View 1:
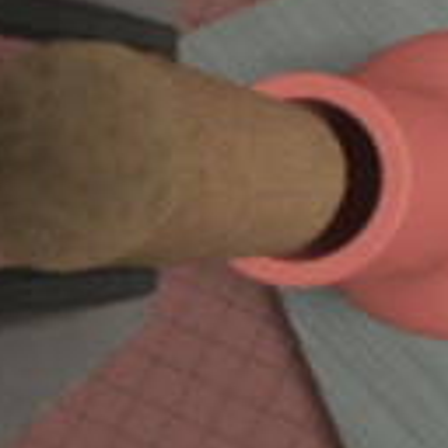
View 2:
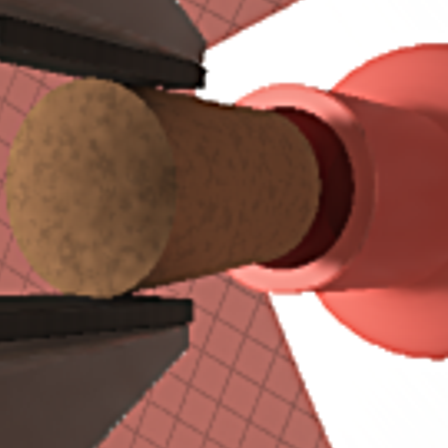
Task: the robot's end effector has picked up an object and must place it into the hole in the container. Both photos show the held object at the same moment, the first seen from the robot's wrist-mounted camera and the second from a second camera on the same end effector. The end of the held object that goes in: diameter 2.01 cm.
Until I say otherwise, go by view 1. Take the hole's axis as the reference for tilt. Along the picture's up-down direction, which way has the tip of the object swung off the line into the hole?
Downward
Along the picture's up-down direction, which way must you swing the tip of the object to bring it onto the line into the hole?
Upward
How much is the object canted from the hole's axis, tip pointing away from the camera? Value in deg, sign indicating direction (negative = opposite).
0.7
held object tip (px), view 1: (264, 178)
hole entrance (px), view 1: (298, 179)
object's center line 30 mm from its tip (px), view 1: (112, 158)
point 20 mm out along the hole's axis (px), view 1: (211, 176)
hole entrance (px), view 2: (281, 188)
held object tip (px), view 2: (253, 185)
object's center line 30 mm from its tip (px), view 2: (121, 188)
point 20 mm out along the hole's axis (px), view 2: (206, 181)
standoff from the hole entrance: 8.2 mm
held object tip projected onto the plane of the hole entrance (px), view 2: (281, 188)
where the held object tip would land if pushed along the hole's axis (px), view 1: (298, 179)
